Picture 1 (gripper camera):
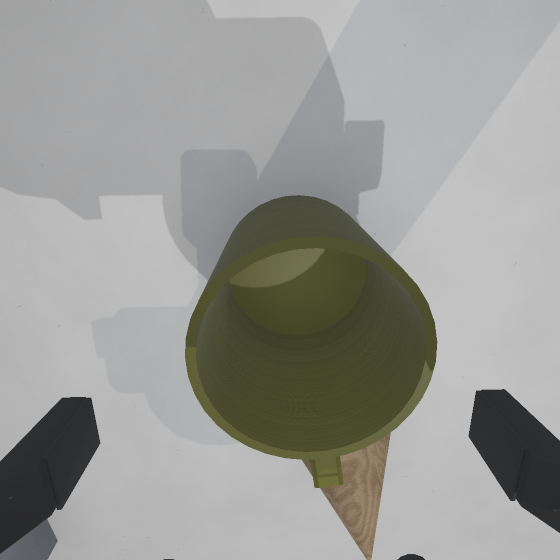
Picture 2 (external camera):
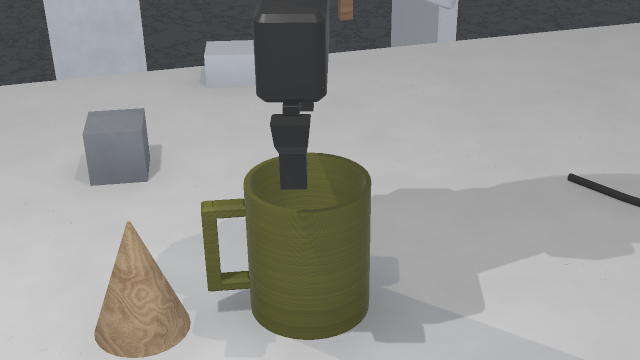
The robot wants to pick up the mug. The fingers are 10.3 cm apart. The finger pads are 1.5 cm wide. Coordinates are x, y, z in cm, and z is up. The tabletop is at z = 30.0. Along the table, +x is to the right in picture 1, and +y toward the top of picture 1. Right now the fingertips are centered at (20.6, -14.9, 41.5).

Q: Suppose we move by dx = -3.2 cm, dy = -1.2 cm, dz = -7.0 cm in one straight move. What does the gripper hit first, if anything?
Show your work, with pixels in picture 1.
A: Path of the gripper's tip: (284, 416) to (209, 337)
Height above the table: 11.5 cm to 4.5 cm
After 2.4 cm, a finger hits the mug at (409, 400).
Answer: The mug
